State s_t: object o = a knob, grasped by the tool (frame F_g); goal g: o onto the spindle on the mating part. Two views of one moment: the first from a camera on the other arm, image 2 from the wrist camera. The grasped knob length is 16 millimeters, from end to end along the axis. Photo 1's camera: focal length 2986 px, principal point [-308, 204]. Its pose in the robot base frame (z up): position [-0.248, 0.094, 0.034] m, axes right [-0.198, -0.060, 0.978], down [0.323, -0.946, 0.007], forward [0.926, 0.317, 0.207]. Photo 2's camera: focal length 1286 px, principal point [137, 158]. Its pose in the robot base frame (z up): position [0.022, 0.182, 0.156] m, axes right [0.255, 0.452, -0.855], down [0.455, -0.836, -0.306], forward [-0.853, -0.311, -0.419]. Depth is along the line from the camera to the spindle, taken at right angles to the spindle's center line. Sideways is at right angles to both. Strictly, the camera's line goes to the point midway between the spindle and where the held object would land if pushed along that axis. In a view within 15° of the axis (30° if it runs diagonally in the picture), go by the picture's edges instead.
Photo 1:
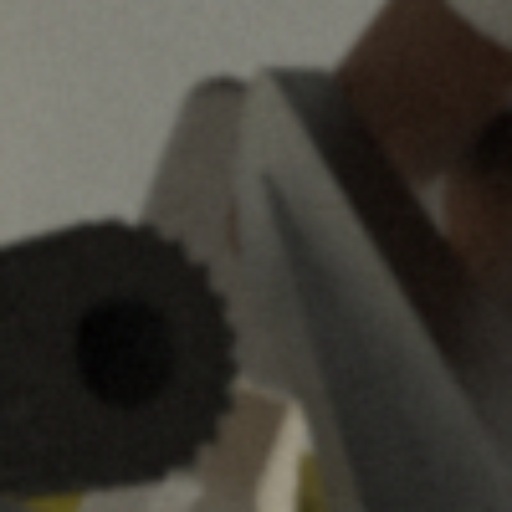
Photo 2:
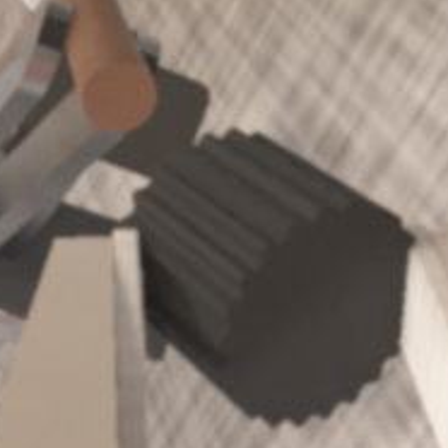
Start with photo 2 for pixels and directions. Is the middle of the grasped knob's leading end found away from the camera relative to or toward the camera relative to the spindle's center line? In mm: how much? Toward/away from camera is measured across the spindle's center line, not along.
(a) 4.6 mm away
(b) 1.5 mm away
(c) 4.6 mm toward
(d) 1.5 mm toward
b
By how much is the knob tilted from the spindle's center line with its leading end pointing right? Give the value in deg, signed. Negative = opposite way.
-20
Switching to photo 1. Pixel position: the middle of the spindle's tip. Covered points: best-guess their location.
[294, 231]
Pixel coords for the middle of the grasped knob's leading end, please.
[125, 351]
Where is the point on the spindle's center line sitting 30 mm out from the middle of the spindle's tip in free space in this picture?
[175, 369]
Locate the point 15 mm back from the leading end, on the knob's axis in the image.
[16, 373]
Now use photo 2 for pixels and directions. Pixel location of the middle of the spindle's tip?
[119, 97]
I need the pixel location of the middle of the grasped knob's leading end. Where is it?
[212, 232]
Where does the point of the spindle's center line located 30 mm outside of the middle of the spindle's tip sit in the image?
[169, 233]
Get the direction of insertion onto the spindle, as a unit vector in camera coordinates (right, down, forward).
[-0.15, -0.41, 0.90]
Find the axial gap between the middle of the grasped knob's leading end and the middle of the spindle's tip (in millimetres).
29.8 mm
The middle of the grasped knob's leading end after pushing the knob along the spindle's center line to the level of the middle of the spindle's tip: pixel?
[154, 98]
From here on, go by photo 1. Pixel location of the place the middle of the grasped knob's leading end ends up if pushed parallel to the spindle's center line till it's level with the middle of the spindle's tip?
[234, 210]
